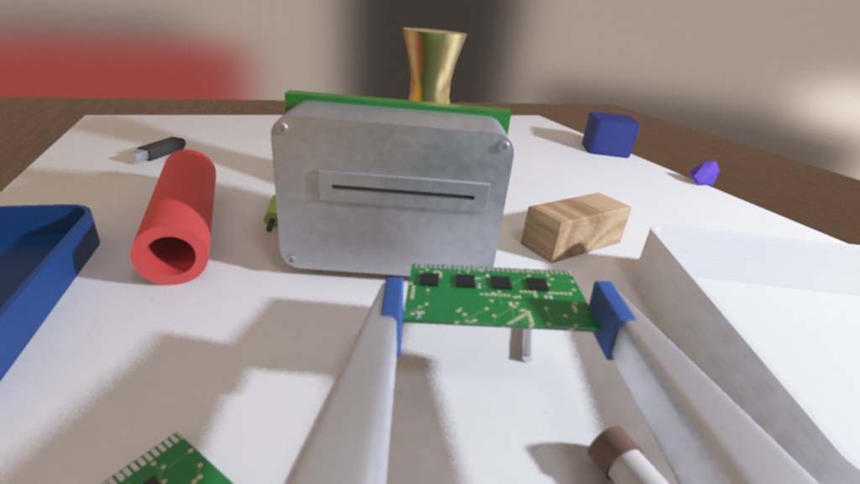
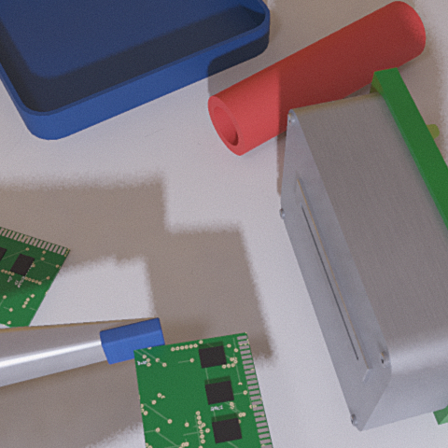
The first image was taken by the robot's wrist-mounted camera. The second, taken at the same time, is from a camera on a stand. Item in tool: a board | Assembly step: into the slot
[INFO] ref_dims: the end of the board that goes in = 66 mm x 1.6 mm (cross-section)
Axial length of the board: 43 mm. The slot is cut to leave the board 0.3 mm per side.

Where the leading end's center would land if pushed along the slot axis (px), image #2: x=356, y=391
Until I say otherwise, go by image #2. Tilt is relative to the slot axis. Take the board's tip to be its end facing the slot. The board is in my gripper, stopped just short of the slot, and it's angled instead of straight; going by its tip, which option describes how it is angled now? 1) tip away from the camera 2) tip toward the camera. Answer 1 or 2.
1
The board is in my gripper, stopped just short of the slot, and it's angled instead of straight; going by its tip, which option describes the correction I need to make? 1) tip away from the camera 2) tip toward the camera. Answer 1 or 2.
2
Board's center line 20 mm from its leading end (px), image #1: x=494, y=292
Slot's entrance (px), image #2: x=327, y=276
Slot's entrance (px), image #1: x=403, y=192
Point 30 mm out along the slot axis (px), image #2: x=248, y=295
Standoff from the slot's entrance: 34.0 mm
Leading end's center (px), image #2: x=265, y=416
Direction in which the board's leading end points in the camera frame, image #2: [0.97, -0.12, 0.19]
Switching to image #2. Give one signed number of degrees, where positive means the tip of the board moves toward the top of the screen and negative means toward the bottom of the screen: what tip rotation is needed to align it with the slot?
5
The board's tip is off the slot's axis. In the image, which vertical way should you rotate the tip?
Up
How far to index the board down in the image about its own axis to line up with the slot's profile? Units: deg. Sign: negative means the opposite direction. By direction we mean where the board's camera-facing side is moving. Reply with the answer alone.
+4
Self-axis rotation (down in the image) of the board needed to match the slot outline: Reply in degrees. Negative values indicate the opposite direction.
+4
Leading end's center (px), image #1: x=490, y=268
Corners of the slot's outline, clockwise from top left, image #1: x=332, y=184, x=473, y=195, x=472, y=200, x=333, y=189
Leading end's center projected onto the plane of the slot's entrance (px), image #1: x=481, y=232
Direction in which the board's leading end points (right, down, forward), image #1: [0.05, -0.40, 0.92]
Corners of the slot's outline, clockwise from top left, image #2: x=301, y=202, x=357, y=357, x=357, y=359, x=300, y=205
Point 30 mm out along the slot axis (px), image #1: x=400, y=219
